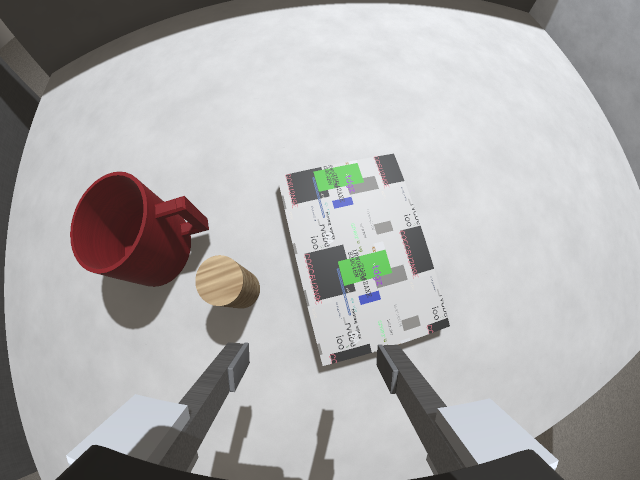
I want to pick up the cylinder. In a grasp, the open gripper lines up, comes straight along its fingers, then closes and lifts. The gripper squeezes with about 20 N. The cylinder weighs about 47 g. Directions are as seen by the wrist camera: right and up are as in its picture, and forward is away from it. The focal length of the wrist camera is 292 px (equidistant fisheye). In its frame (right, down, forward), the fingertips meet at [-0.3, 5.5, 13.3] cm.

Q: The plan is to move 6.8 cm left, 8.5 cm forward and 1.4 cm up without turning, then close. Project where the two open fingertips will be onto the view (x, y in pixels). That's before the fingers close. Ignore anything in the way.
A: [192, 291] and [266, 295]

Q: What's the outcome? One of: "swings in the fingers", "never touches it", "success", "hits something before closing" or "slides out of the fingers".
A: success

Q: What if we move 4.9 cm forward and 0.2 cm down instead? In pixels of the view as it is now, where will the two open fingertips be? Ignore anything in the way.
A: [266, 328] and [362, 329]

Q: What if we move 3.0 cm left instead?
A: [193, 347] and [314, 355]

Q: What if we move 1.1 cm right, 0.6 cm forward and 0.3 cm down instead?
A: [274, 356] and [396, 355]

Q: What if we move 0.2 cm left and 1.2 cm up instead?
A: [243, 329] and [373, 331]

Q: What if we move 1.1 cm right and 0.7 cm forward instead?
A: [274, 348] and [395, 348]

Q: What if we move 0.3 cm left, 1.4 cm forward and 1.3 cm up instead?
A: [247, 319] and [366, 321]

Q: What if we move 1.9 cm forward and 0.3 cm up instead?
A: [256, 336] and [370, 337]
